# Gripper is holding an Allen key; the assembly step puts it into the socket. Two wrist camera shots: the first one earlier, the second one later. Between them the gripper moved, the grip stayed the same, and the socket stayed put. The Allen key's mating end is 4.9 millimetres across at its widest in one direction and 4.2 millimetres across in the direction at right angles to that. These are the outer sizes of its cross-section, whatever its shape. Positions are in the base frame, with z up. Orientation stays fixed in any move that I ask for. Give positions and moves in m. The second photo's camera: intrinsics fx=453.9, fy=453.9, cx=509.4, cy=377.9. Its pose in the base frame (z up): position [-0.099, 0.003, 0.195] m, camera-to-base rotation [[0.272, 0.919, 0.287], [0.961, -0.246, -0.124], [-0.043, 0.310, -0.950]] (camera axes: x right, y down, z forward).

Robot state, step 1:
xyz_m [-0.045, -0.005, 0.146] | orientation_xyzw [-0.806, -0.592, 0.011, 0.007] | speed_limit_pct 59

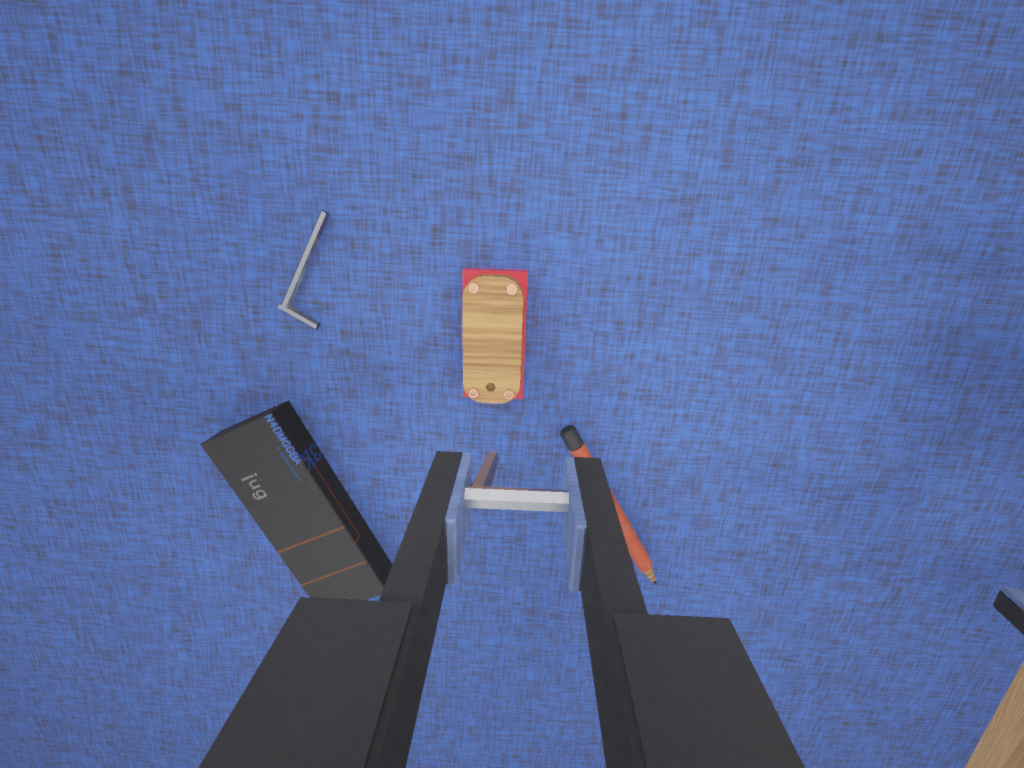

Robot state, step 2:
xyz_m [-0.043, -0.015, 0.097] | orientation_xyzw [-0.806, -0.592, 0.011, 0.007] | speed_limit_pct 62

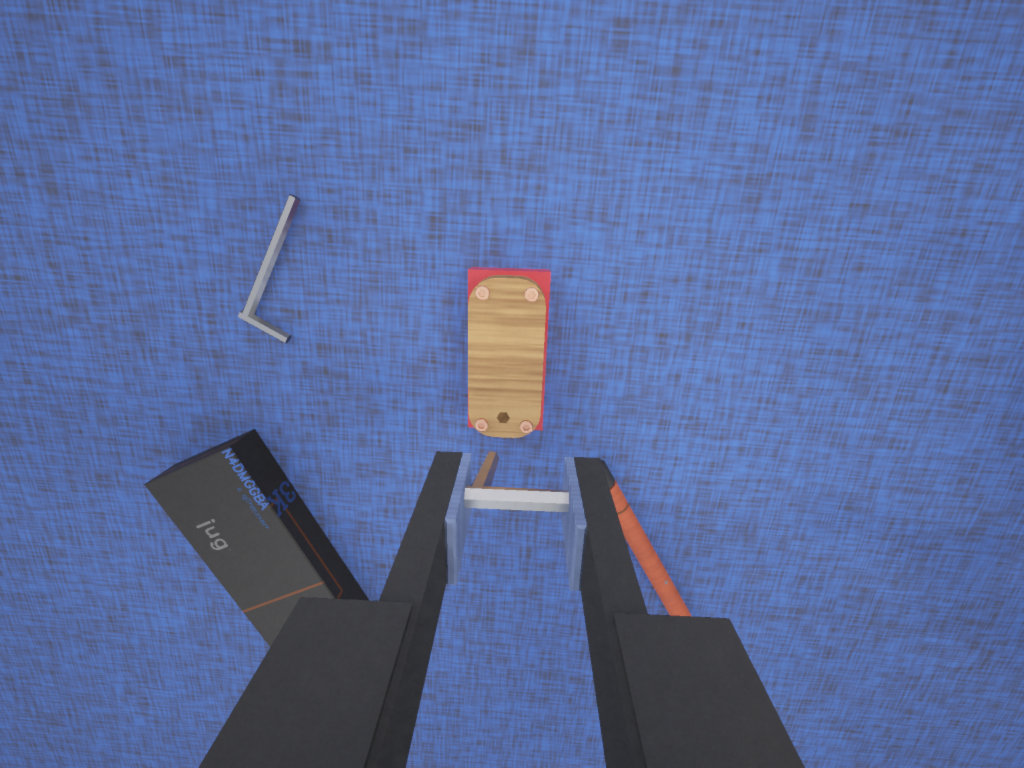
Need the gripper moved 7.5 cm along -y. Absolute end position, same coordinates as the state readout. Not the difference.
[-0.043, -0.090, 0.097]
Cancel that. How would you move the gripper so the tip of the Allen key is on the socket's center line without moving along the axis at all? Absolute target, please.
[-0.044, -0.013, 0.097]
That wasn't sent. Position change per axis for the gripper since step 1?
[0.002, -0.010, -0.049]
